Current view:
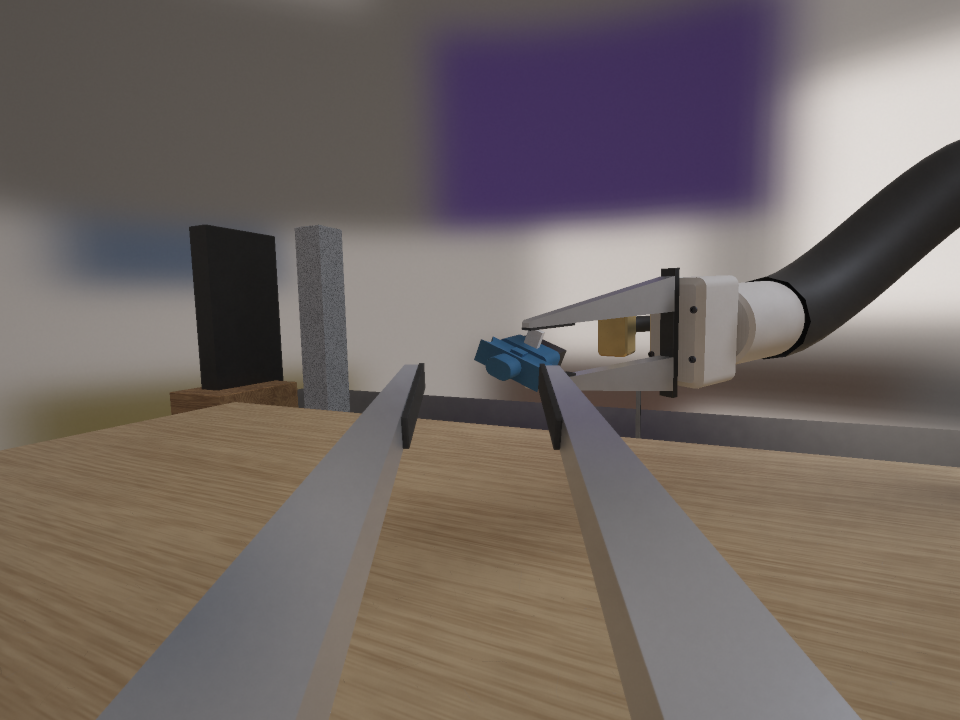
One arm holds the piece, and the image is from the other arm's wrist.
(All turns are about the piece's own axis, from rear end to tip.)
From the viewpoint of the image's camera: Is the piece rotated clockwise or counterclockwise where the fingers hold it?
clockwise
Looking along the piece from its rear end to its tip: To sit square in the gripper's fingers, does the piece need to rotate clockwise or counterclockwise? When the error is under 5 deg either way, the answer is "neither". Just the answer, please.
clockwise
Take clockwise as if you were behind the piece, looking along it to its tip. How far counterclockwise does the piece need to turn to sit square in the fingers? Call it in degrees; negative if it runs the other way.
-23
